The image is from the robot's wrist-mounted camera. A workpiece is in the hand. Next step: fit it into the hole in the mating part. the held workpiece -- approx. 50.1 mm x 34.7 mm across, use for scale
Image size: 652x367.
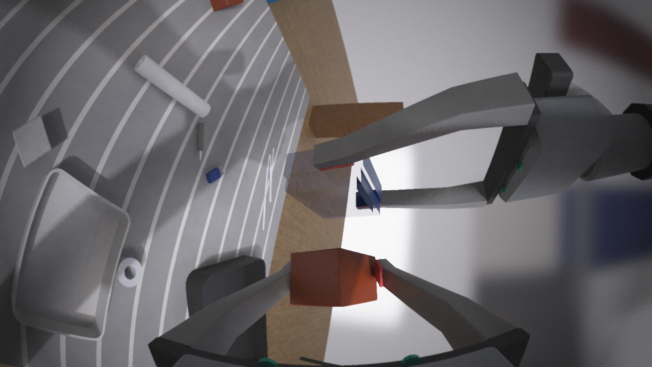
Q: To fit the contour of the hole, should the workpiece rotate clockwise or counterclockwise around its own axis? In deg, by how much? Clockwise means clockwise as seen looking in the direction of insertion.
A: clockwise, 11 degrees
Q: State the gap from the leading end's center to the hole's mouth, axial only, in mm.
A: 31.0 mm
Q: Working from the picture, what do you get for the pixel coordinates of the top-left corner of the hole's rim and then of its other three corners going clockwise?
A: [294, 193], [355, 187], [373, 214], [327, 217]
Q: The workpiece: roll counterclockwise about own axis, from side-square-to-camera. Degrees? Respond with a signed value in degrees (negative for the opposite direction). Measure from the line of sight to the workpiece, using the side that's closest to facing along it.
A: 30
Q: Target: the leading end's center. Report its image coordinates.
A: [336, 255]
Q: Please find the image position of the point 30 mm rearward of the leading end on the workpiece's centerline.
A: [337, 302]
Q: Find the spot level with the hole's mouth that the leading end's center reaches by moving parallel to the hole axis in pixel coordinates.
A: [338, 208]
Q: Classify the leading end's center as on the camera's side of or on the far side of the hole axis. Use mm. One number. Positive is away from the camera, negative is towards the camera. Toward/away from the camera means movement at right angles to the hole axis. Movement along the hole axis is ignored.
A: 7.9
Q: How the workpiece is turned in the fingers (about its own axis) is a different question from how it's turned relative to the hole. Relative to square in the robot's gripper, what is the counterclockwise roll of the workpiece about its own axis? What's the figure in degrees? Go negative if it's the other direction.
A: 30
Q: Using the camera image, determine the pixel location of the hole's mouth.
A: [338, 205]
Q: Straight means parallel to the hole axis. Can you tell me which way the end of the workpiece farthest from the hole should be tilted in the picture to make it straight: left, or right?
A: Left
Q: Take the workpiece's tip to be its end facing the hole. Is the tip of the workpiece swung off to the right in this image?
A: No.
